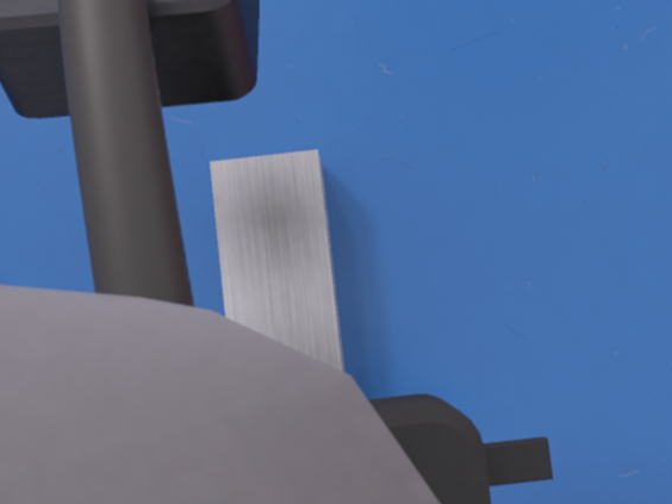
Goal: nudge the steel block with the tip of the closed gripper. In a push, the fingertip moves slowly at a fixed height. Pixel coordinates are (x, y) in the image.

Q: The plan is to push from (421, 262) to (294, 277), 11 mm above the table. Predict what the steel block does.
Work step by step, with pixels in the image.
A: In the image, it goes mostly left.
The center of mass is at (279, 279).
The push's line passes through the center of mass.
Pushing left, through the center of mass, slides it with almost no turn.
Answer: It slides along with almost no turn.
